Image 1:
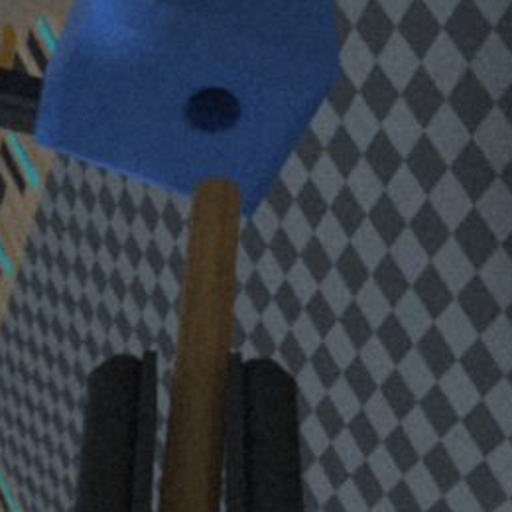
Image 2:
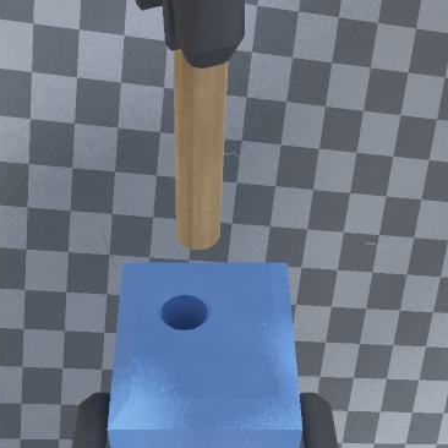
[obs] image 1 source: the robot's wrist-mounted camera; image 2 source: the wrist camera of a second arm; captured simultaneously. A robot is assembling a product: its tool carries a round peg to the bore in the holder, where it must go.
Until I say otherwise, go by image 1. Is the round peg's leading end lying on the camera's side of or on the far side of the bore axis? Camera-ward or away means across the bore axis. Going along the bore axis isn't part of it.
Far side
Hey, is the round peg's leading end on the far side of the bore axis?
Yes
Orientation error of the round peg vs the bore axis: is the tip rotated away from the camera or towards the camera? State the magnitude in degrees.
0.2 degrees away
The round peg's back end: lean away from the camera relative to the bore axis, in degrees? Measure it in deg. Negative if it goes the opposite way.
-0.2
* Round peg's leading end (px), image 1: [216, 194]
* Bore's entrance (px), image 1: [213, 113]
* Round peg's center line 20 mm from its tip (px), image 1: [203, 347]
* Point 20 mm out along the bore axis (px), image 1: [212, 248]
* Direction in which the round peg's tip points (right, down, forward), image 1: [0.08, -0.71, 0.70]
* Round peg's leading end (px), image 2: [198, 236]
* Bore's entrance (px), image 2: [184, 309]
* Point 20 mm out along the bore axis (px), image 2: [179, 165]
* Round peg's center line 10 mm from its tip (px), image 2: [199, 160]
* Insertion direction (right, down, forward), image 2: [0.00, 0.61, 0.79]
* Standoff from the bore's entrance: 10 mm
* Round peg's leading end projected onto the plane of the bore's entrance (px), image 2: [198, 302]
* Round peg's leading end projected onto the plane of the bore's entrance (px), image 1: [217, 129]
